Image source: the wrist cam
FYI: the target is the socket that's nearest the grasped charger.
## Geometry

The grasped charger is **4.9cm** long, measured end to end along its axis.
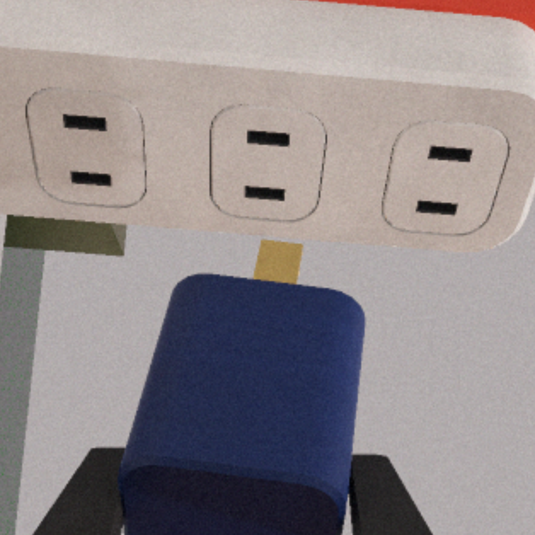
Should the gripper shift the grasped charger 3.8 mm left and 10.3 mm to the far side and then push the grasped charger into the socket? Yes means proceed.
No. Swing the grasped charger's rear end 5° right and 4° to the far side, pivoting on its leading end. Then make that move, and push it straight in.
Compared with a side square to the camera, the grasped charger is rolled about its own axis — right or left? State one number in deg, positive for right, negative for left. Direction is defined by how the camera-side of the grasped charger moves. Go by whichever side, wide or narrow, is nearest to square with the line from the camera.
-5
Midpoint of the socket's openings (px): [266, 166]
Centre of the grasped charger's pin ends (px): [280, 276]
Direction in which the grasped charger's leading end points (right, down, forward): [0.13, -0.75, 0.65]
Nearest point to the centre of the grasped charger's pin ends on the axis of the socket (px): [252, 319]
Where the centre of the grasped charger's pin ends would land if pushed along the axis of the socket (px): [290, 122]
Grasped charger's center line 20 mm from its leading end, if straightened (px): [273, 376]
